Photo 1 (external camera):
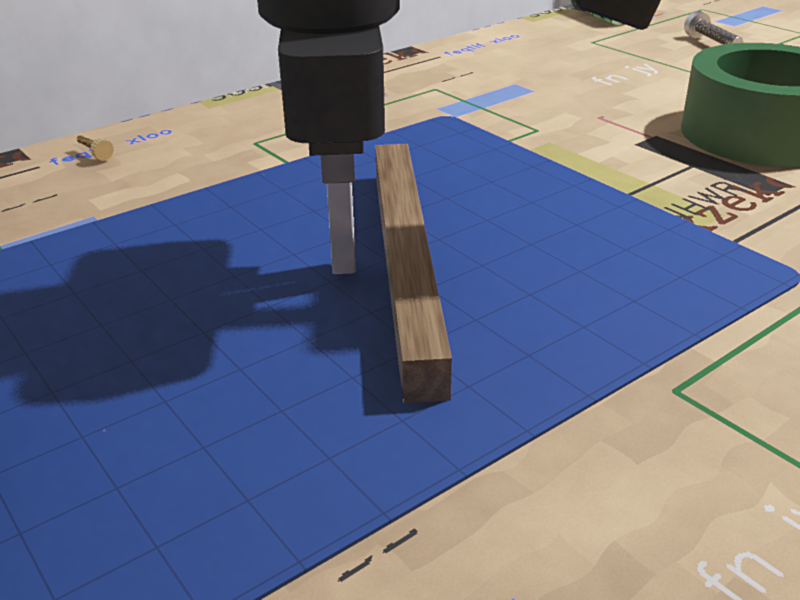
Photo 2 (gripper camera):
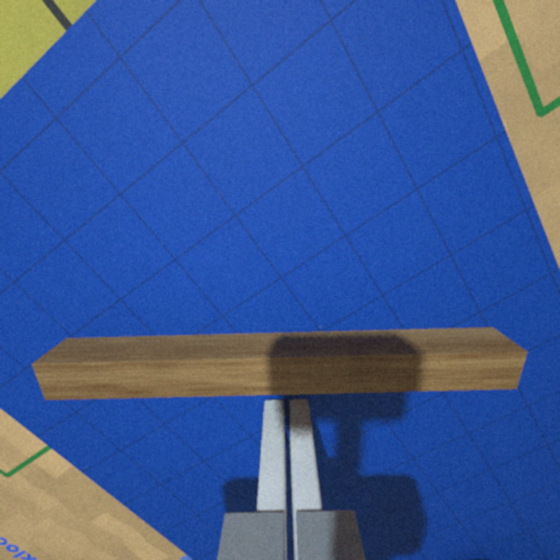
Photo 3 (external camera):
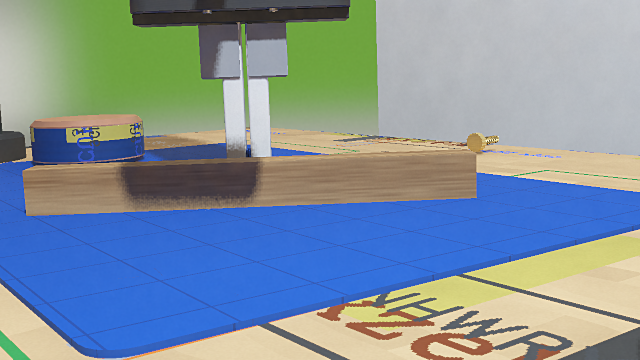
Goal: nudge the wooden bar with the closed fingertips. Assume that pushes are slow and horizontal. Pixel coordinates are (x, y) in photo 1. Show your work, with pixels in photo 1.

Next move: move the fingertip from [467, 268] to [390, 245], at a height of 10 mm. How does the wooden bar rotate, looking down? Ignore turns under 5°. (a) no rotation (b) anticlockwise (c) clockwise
Center of mass: [405, 248]
Looking along the push, its line passes 1 mm right of the center of mass.
That leaves almost no lever to turn it.
Answer: a
